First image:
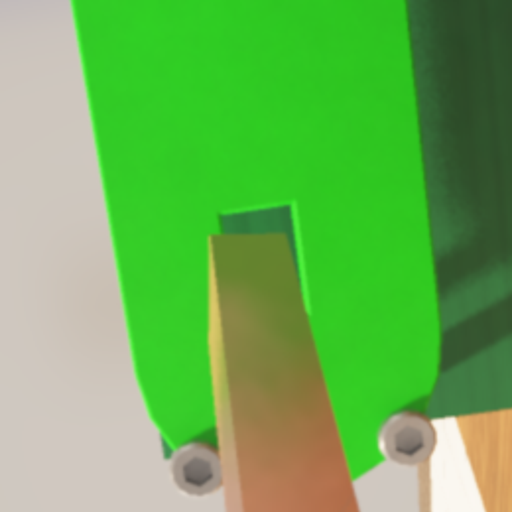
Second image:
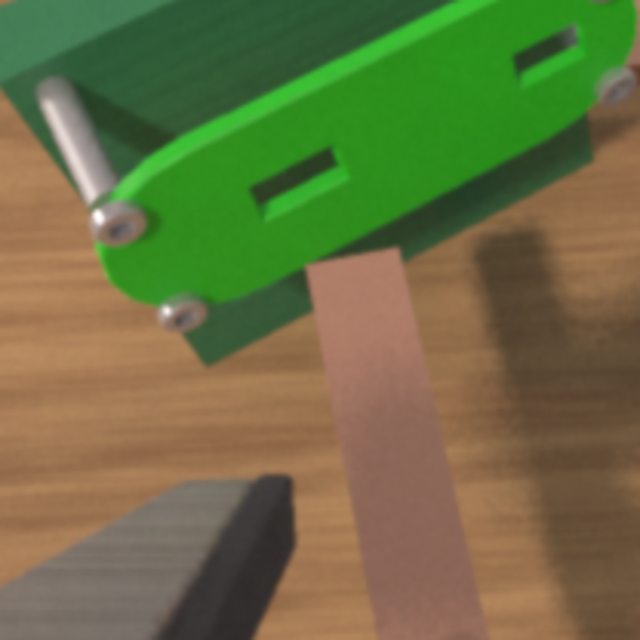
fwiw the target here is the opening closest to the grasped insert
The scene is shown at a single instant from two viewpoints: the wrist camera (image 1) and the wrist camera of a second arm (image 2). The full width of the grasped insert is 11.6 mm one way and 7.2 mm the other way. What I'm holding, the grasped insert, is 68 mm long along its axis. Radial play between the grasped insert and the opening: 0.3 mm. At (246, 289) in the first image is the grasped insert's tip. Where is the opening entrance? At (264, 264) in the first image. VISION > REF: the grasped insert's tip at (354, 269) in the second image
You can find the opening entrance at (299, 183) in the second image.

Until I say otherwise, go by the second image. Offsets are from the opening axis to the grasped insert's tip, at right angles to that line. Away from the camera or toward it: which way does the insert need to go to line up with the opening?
away
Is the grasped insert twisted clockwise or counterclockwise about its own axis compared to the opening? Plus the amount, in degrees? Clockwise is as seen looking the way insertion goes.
clockwise, 8.7 degrees
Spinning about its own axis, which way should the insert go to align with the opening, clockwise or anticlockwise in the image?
It should go anticlockwise.
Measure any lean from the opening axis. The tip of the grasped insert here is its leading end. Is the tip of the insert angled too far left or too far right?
Too far right
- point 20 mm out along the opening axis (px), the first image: (274, 293)
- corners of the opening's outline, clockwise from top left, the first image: (221, 215), (292, 204), (306, 313), (237, 323)
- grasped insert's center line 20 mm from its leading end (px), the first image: (263, 386)
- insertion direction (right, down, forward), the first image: [0.00, -0.26, 0.97]
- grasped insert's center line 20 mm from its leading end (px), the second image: (383, 408)
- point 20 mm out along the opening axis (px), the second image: (362, 293)
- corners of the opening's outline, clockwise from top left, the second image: (249, 188), (333, 146), (346, 178), (266, 219)
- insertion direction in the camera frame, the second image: [-0.51, -0.72, 0.47]
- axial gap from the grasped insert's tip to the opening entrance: 17.8 mm
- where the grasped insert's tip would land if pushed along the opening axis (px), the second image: (297, 171)
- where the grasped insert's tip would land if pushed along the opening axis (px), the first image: (241, 264)
